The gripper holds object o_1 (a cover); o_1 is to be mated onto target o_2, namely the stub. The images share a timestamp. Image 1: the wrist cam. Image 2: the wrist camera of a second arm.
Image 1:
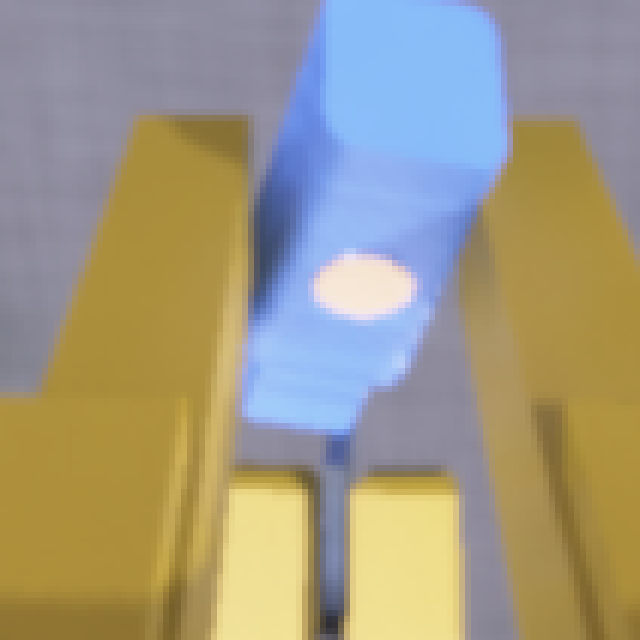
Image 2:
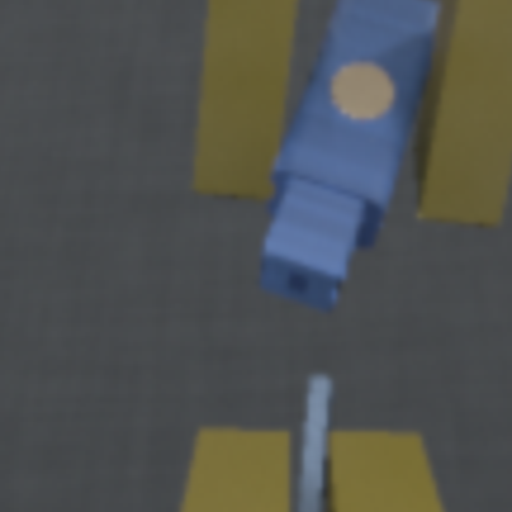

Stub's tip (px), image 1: (339, 437)
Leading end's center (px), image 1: (298, 355)
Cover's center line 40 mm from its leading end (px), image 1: (400, 104)
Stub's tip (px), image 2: (322, 386)
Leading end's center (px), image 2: (297, 283)
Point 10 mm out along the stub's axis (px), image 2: (328, 312)
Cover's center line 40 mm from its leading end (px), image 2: (382, 45)
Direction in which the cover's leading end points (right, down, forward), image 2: [-0.33, 0.80, -0.50]
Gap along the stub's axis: 14 mm
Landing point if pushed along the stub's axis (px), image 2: (288, 382)
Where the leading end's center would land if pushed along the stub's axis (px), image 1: (298, 436)

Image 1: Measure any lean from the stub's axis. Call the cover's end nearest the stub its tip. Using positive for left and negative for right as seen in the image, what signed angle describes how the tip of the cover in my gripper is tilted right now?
13°

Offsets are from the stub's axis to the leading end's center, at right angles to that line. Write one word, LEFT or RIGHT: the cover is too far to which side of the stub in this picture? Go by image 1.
LEFT

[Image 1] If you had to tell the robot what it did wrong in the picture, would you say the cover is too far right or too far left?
I'd say it's too far left.

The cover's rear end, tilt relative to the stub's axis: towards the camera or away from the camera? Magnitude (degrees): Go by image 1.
Towards, 3 degrees

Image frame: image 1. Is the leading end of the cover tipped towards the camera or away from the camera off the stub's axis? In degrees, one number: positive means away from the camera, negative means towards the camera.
3

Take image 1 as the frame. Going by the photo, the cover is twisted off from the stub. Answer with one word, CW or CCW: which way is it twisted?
CCW

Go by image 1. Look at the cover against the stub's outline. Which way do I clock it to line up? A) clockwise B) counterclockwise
A
